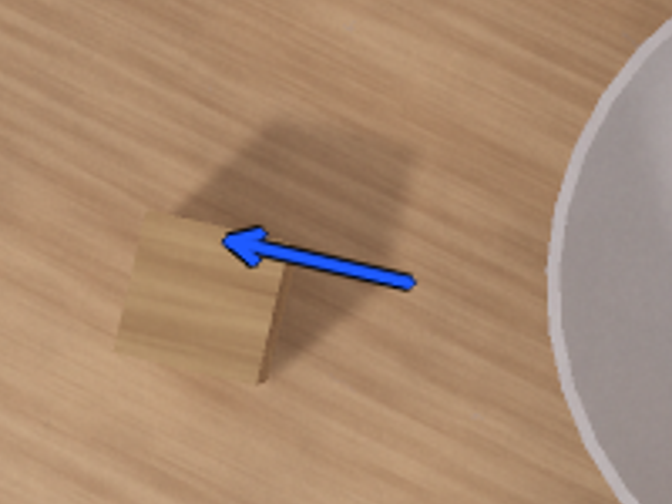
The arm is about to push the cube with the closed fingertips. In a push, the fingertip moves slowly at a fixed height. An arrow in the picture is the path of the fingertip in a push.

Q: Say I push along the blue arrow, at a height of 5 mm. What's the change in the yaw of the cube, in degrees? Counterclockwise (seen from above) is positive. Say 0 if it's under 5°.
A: 32
